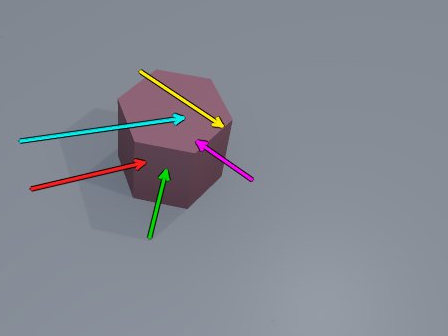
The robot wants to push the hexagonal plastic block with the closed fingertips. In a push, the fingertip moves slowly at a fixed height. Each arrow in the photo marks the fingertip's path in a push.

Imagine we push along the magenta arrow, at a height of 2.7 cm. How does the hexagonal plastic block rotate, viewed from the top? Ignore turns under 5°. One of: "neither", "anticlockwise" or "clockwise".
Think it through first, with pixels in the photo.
The push goes from (251, 179) to (197, 142).
In the photo, it goes mostly left.
The center of mass is at (171, 138). Projected to the push's height, it's at (173, 124).
The push's line passes through the center of mass.
Pushing left, through the center of mass, slides it with almost no turn.
Answer: neither
